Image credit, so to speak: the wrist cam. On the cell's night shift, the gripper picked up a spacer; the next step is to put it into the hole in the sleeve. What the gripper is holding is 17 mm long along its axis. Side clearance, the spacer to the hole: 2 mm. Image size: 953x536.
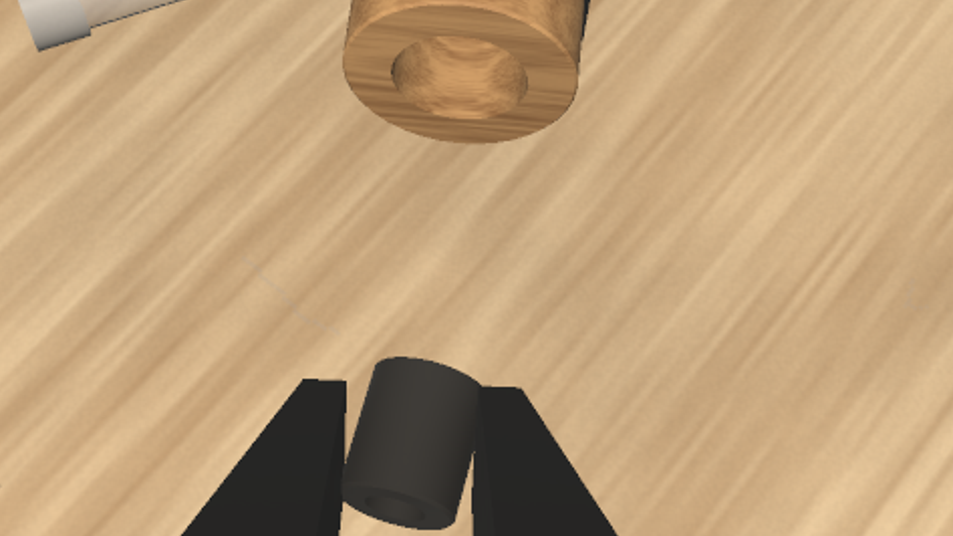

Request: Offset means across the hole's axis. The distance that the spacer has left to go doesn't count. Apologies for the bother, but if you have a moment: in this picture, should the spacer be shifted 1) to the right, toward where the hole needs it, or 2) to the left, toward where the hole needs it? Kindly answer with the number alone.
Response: 2

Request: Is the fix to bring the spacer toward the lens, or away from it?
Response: Toward the lens, 1.0 mm.

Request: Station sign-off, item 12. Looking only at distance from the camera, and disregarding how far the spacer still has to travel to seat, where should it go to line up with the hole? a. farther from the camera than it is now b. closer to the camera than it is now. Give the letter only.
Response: b

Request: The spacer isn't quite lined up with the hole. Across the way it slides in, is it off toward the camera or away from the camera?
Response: away

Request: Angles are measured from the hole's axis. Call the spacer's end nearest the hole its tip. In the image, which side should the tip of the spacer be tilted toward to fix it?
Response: Left

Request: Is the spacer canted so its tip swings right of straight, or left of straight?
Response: Right
